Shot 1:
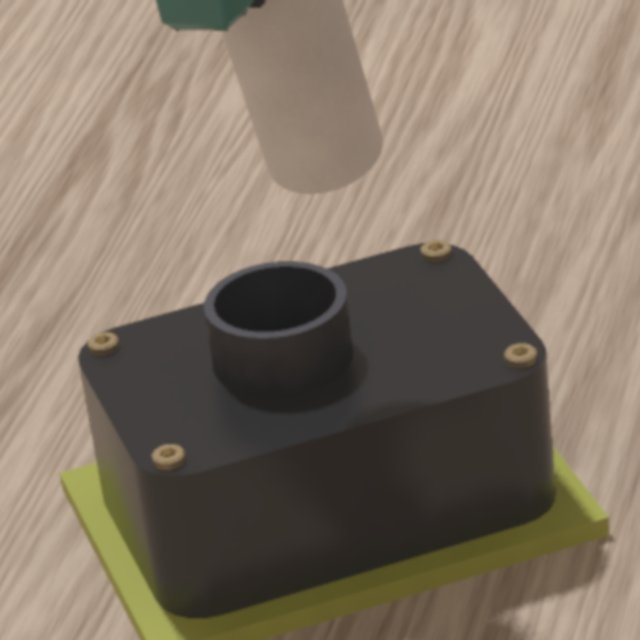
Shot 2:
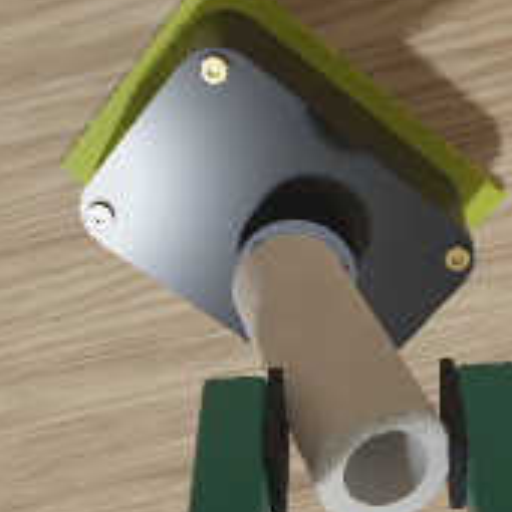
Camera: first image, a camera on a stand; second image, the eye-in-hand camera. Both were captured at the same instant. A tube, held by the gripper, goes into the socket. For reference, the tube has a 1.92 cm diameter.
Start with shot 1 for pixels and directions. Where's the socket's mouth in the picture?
[274, 298]
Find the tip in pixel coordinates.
[324, 151]
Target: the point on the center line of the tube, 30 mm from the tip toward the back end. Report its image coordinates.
[280, 9]
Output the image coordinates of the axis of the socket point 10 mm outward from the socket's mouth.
[268, 247]
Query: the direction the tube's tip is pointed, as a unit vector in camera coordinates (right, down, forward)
[0.24, 0.62, 0.75]
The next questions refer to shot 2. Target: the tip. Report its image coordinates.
[288, 285]
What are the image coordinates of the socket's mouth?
[295, 276]
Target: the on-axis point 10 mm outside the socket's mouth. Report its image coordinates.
[294, 299]
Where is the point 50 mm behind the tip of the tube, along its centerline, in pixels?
[374, 445]
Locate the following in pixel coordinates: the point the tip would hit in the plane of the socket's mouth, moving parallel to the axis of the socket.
[292, 214]
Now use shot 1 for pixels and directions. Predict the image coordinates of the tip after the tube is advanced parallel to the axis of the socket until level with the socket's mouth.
[343, 313]
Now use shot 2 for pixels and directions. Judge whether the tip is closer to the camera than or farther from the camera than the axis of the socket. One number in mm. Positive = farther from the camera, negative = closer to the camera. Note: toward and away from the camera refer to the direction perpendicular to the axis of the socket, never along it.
-13.3
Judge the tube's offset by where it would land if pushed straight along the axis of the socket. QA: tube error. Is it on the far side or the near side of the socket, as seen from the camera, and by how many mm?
Near side, 13.3 mm
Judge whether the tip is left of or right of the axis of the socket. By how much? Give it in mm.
Left, 1.3 mm
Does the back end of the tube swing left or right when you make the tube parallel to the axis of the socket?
Left
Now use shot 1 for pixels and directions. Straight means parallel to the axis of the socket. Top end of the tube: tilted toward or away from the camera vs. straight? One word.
toward
